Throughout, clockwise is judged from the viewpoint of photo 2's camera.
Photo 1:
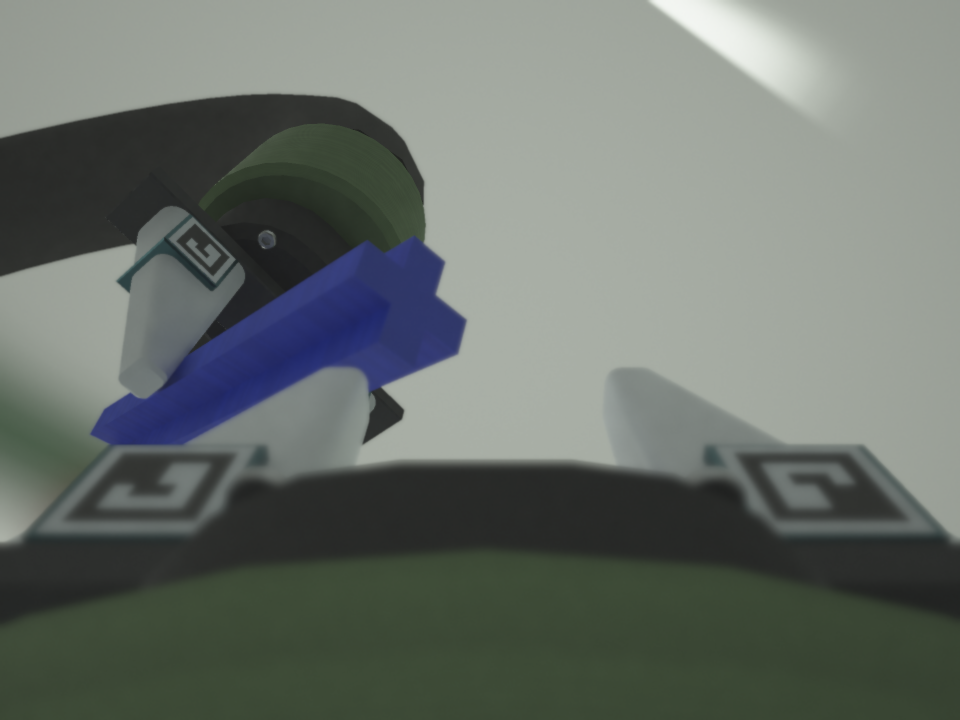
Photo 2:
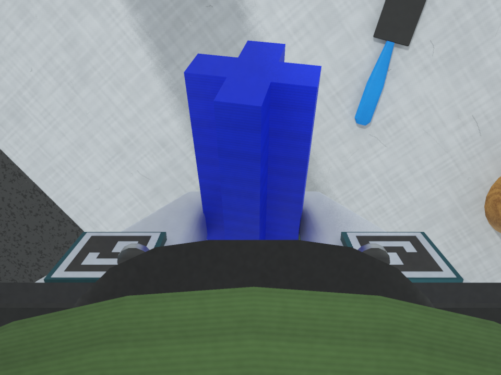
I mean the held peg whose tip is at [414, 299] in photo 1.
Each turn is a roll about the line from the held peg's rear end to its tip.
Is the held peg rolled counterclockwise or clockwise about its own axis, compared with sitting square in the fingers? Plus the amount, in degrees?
clockwise, 13°
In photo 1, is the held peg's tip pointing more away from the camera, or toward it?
toward
